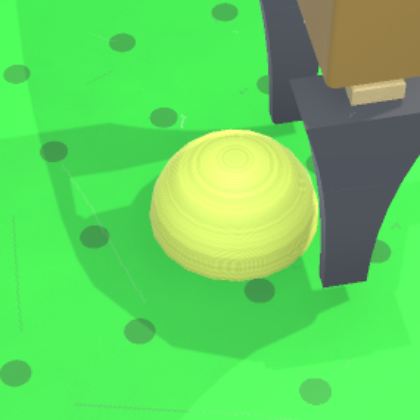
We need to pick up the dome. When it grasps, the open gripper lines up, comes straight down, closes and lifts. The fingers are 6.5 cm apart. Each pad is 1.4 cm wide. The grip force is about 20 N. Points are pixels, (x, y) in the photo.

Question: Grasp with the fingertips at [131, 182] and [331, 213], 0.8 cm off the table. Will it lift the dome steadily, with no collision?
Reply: Yes.
